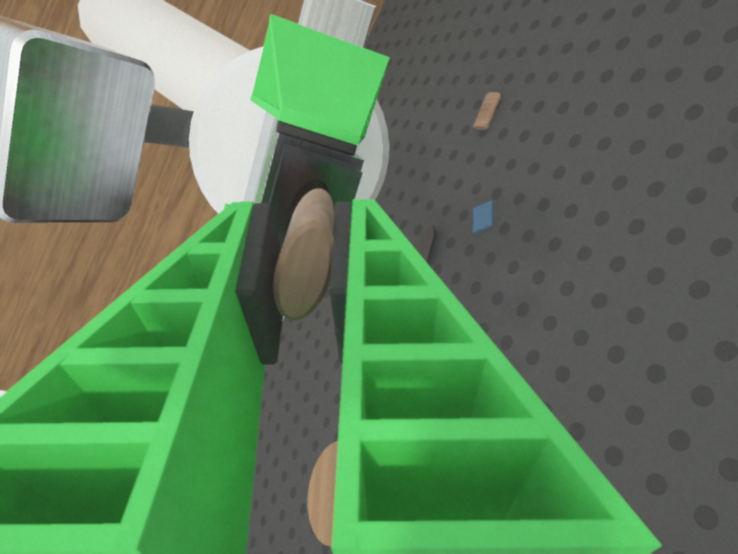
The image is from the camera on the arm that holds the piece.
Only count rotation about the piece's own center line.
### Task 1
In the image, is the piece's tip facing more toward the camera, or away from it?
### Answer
away

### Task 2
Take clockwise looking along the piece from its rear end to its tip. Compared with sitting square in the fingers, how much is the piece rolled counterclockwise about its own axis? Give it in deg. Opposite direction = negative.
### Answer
-18.9

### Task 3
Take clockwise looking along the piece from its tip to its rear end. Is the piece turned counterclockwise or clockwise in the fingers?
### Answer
counterclockwise

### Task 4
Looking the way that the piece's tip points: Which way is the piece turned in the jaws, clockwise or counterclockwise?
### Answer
clockwise

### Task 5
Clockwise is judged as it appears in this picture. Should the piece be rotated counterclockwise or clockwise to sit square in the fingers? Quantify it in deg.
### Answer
18.9° counterclockwise
